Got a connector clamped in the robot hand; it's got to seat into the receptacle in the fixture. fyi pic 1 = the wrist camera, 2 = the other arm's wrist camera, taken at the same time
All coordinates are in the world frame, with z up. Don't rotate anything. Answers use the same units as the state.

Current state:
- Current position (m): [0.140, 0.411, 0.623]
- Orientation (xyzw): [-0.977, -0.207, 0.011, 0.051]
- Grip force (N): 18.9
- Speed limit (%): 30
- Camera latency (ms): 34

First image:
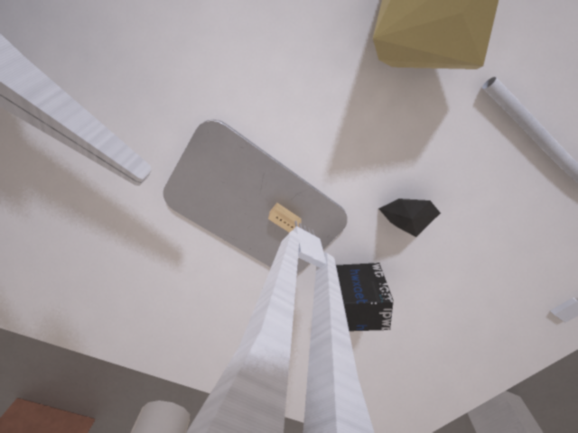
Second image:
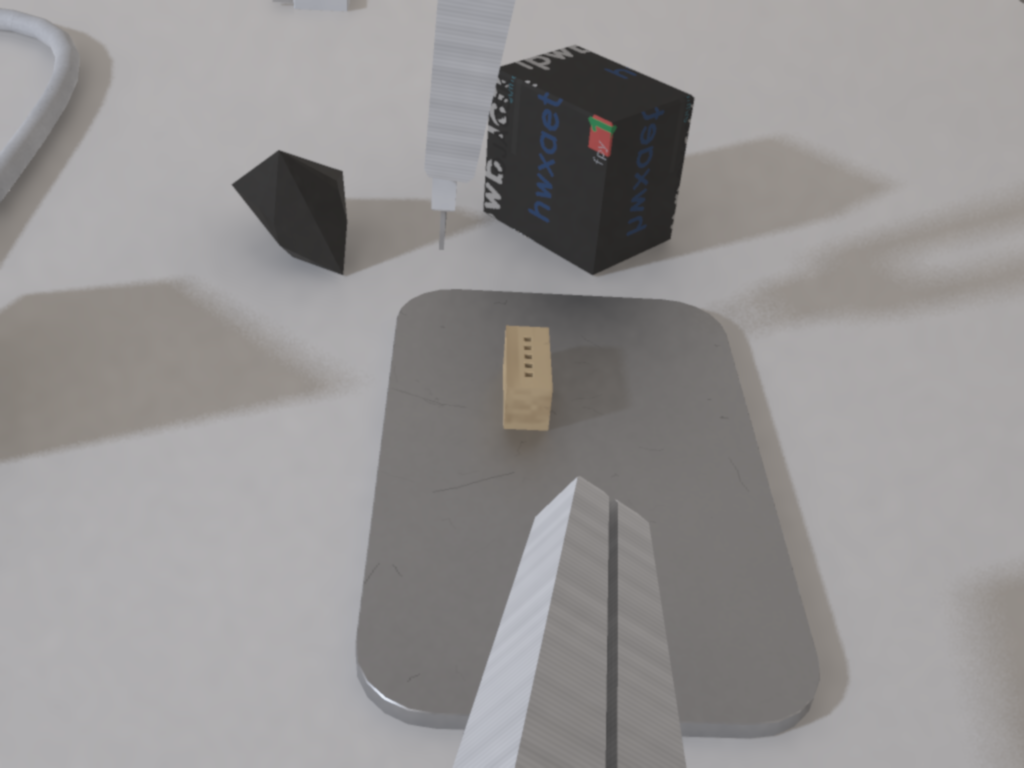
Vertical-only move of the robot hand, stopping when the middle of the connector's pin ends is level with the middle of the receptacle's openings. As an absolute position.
[0.140, 0.411, 0.603]
